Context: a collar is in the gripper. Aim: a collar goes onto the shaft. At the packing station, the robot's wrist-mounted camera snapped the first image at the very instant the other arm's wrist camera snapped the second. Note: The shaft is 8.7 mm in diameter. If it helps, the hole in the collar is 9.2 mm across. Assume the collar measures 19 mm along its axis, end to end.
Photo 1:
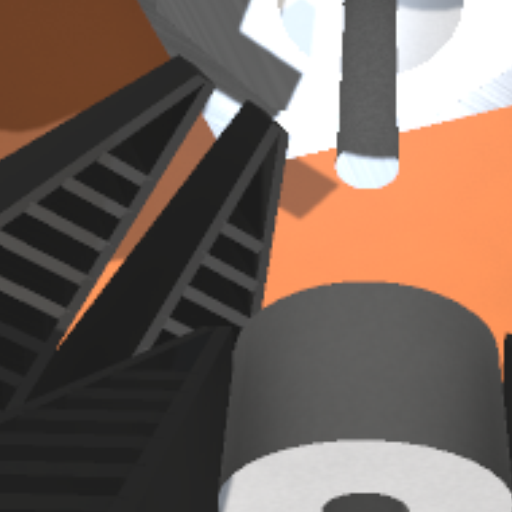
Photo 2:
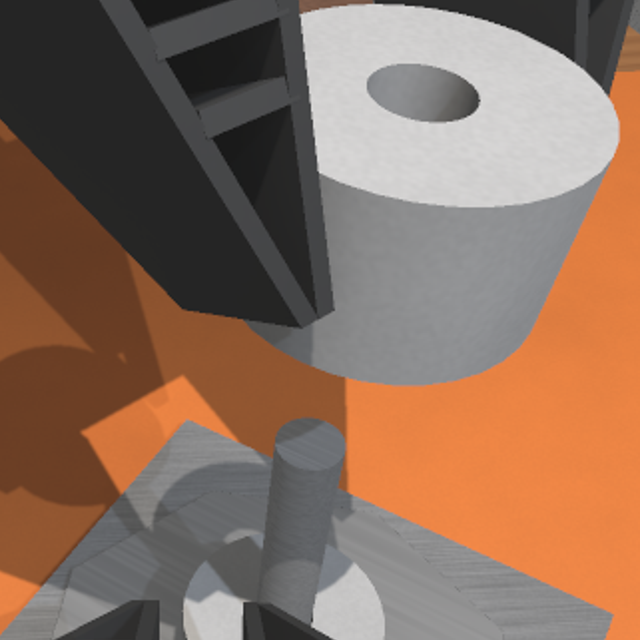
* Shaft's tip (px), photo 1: (367, 166)
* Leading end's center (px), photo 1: (366, 358)
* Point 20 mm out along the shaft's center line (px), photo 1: (365, 278)
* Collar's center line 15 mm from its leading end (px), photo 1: (365, 478)
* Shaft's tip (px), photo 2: (310, 443)
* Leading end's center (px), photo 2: (374, 270)
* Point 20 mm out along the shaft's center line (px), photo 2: (330, 317)
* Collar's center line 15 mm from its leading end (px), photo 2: (412, 132)
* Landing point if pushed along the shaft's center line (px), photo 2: (337, 462)
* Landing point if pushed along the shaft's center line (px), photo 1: (369, 188)
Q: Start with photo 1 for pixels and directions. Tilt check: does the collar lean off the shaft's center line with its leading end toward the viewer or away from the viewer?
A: Toward
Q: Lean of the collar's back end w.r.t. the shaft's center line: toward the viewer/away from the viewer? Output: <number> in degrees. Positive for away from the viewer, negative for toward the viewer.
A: 3.7
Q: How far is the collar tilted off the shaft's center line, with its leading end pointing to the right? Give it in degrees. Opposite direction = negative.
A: -0.4
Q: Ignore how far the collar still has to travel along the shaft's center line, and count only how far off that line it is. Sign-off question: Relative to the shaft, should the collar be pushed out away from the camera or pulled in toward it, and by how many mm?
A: In toward the camera, 4.3 mm
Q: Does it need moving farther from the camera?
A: No.
